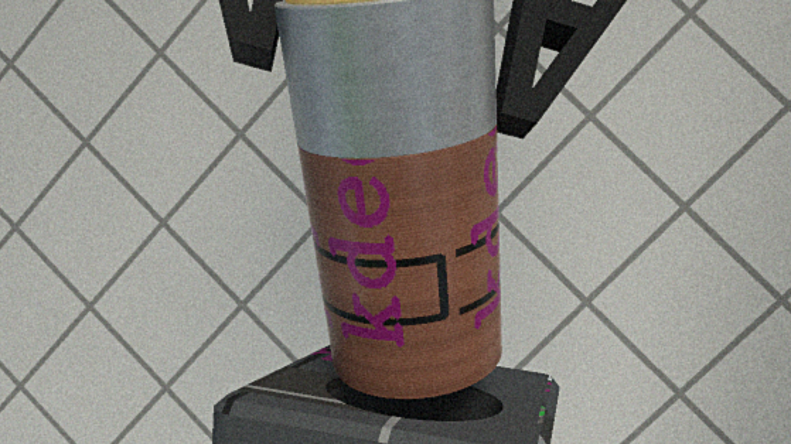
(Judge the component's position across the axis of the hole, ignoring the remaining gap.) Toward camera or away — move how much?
5.1 mm toward the camera.
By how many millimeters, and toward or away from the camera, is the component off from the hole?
5.1 mm away from the camera.
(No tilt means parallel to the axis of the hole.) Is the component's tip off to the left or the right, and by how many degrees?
The right, 10°
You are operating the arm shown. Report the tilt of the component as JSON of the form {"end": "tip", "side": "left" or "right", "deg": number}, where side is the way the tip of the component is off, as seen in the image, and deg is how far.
{"end": "tip", "side": "right", "deg": 10}
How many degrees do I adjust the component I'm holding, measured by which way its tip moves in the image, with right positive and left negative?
-10°
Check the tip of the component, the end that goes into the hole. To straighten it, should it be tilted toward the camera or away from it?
Toward the camera
